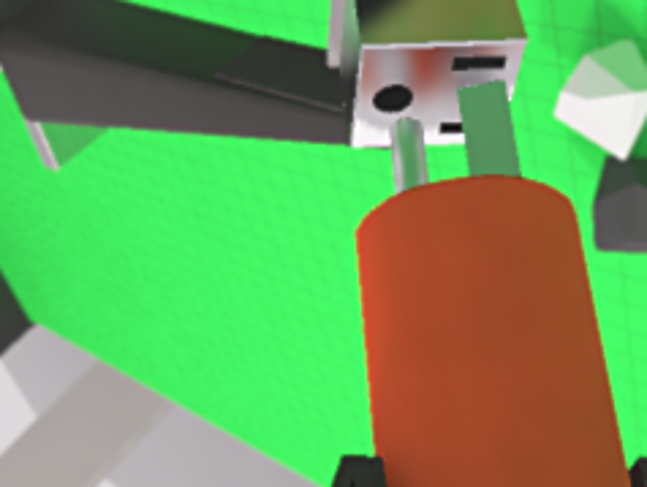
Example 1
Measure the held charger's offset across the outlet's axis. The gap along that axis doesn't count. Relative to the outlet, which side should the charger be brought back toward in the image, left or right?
Left

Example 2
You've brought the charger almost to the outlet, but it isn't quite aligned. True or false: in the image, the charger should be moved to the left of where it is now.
True

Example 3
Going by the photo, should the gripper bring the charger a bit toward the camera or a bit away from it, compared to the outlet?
A bit toward the camera, 1 mm.

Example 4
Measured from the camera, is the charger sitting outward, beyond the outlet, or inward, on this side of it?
Outward

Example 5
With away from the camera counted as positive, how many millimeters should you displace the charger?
-1 mm

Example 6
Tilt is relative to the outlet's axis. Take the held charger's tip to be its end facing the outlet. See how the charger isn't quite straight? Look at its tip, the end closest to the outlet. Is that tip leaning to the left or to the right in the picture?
Right

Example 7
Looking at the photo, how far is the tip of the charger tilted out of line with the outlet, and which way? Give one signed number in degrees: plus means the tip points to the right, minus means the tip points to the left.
4°

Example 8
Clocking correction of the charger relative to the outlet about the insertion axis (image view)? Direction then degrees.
CW 16 deg

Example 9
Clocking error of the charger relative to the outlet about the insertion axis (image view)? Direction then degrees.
CCW 16 deg

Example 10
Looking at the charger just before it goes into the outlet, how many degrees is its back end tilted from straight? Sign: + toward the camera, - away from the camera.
-10°
